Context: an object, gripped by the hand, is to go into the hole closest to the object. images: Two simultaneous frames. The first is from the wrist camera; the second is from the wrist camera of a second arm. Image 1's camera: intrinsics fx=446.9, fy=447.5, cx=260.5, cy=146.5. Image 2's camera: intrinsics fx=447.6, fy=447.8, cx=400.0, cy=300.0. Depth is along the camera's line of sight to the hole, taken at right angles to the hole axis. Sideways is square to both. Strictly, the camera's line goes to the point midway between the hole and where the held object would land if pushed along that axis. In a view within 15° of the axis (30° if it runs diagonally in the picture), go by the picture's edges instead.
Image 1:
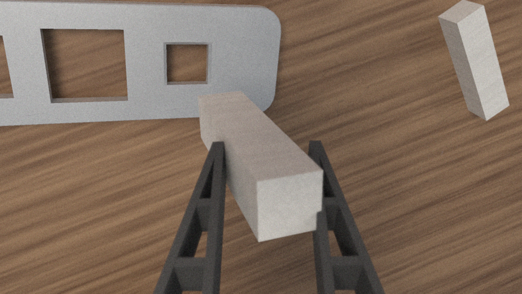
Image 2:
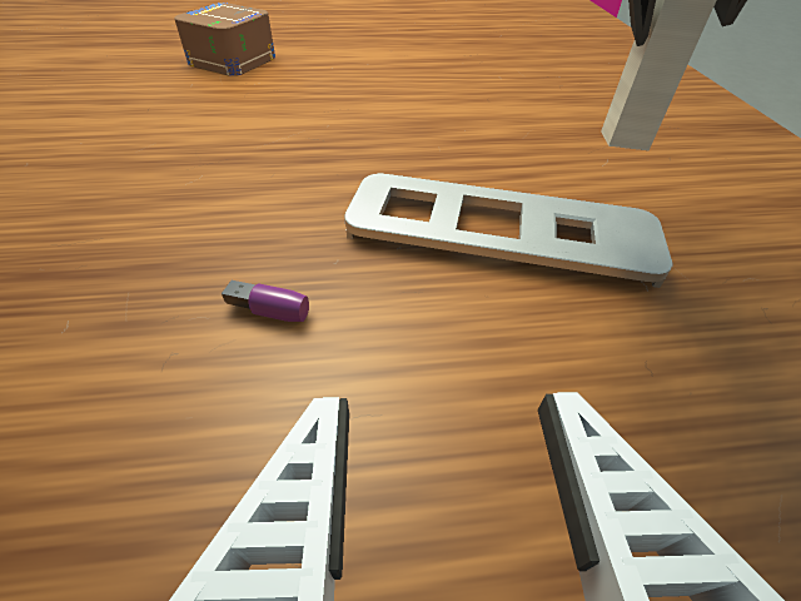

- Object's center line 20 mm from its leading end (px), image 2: (646, 85)
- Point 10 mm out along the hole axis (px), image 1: (191, 73)
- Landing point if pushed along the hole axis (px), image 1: (199, 71)
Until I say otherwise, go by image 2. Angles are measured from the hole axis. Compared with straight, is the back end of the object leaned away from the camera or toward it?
Away from the camera
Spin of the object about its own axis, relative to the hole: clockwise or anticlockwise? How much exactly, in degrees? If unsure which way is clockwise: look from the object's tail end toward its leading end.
Anticlockwise, 4°
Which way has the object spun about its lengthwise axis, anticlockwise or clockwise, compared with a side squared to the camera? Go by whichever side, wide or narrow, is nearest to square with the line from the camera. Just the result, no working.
Anticlockwise
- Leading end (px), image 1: (220, 114)
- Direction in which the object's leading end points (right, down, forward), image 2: [-0.07, 0.75, 0.66]
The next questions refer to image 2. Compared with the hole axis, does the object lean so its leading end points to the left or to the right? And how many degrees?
0°
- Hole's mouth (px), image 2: (576, 228)
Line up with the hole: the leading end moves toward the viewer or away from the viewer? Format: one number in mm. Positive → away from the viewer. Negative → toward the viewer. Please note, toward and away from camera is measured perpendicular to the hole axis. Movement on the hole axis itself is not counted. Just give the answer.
1.4
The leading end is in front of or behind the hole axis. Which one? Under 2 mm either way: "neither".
neither
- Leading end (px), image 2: (624, 140)
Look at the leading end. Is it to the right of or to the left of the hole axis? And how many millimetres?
Right, 5.2 mm
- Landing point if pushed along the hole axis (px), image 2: (586, 233)
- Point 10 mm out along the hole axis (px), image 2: (582, 210)
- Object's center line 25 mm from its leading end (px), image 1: (241, 141)
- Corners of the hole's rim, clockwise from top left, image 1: (166, 45), (209, 45), (208, 85), (167, 86)
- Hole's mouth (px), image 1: (188, 65)
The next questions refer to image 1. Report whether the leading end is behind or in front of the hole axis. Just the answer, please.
Behind
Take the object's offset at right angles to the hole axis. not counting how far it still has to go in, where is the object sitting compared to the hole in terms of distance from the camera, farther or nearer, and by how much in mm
farther, 4.5 mm
